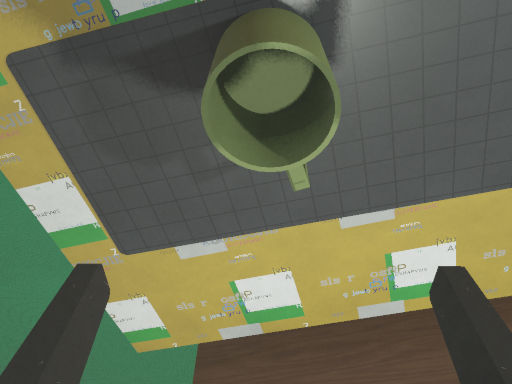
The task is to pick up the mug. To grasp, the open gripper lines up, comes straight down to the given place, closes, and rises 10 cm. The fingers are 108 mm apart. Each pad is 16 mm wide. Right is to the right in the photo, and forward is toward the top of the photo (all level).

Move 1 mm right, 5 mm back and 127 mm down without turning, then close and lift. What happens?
The fingers miss it, and close on air.
